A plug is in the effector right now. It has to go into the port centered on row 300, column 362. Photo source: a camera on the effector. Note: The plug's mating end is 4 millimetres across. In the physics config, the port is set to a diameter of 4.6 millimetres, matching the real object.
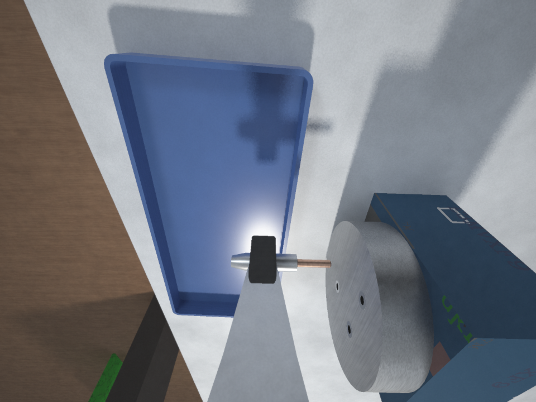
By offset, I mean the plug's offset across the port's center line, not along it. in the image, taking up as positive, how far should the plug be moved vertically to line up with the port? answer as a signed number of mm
-17.4 mm

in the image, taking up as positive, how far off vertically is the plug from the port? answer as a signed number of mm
+17.4 mm
